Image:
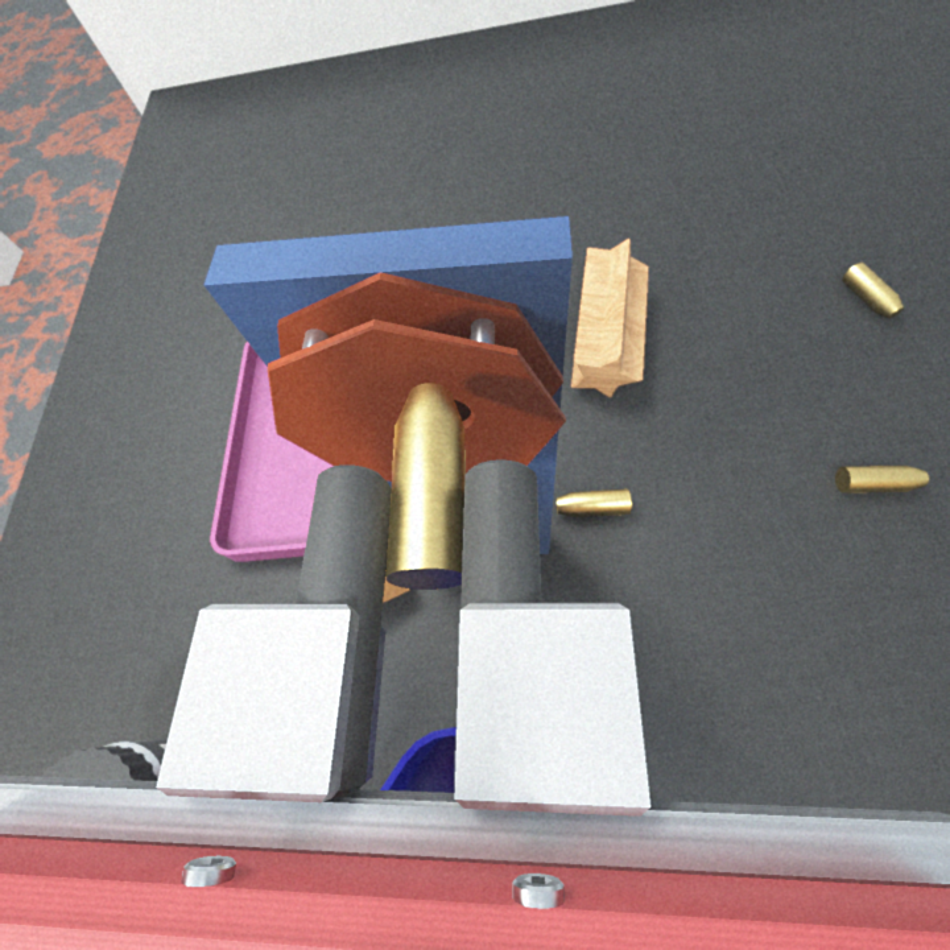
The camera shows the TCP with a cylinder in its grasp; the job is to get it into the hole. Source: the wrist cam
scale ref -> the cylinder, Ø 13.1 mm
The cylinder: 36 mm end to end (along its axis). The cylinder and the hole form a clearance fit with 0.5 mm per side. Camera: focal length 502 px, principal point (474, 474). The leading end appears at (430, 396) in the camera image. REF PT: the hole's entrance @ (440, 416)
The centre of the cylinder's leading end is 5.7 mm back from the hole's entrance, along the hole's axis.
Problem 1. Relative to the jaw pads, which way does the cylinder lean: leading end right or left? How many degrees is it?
Left, 3 degrees

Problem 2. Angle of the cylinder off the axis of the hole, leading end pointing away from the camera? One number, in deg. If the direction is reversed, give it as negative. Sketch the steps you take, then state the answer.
If it were straight, the cylinder would be seen about 56° from end-on
It's seen about 54° from end-on
Its tail end leans 56 - 54 = 2° closer to the camera, so its leading end points farther from the camera
Answer: 2

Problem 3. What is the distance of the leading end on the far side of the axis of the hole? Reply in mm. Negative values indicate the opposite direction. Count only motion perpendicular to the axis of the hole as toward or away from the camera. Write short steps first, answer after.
Leading end at (430, 396), hole at (440, 416)
Gap along the axis ≈ 5.7 mm
Pushed straight in, it lands at (432, 372)
Its miss has a component of 43.3 px closer to the camera
Scale that way ≈ 2.64 px/mm
Offset = 43.3 / 2.64 = 16.4 mm
Answer: -16.4

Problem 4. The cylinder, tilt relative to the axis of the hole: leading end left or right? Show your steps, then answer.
Leading end at (430, 396)
30 mm back along its center line: (427, 543)
If it were straight, that would be at (420, 545)
The difference has a component of 6.9 px right
At about 5.99 px/mm, that's 6.9 / 5.99 = 1.2 mm
Its tail end leans asin(1.2 / 30) = 2° that way, so its leading end points left
Answer: Left

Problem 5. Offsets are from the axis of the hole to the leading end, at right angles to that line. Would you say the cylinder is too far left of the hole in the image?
Yes

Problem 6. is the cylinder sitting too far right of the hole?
no
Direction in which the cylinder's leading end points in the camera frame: [-0.02, -0.89, 0.46]
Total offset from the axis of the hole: 16.5 mm
